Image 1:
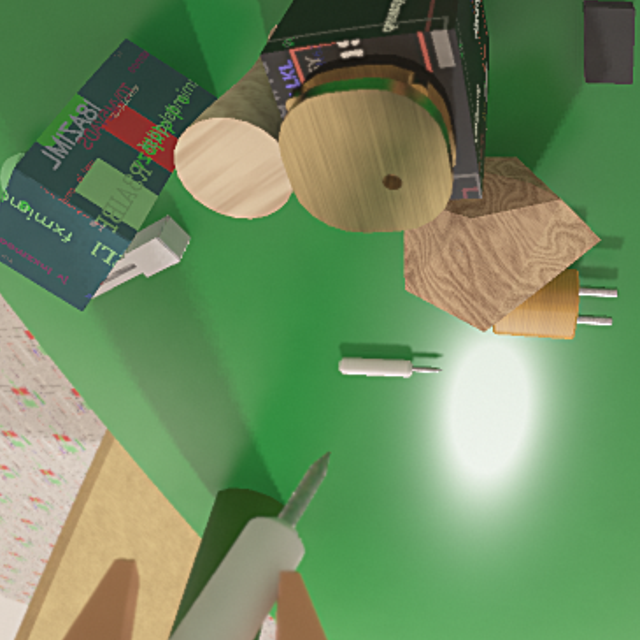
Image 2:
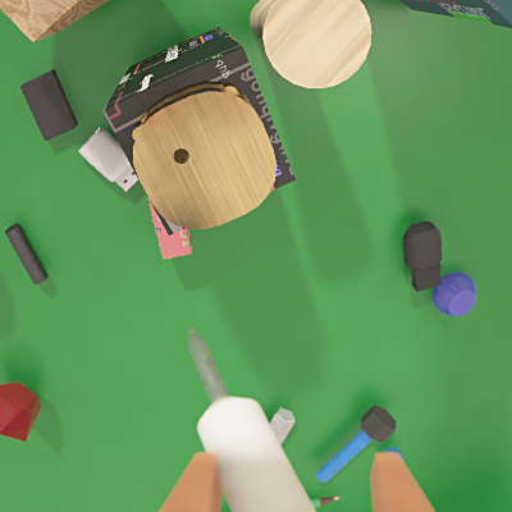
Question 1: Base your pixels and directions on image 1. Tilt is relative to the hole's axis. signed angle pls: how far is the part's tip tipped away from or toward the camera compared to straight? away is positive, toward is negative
+9.3°

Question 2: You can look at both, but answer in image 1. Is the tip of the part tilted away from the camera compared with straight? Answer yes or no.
yes

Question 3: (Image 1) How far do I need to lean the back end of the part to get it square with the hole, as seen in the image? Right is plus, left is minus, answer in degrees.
13.0°

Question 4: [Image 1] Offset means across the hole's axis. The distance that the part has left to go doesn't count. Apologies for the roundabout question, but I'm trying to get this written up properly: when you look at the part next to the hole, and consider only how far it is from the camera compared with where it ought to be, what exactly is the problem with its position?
It's too close to the camera

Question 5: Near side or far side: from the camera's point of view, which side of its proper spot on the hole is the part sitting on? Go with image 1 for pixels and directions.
Near side

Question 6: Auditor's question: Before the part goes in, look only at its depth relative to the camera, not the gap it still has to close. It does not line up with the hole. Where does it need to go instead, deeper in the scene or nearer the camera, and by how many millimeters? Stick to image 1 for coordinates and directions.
Deeper in the scene, 3.6 mm
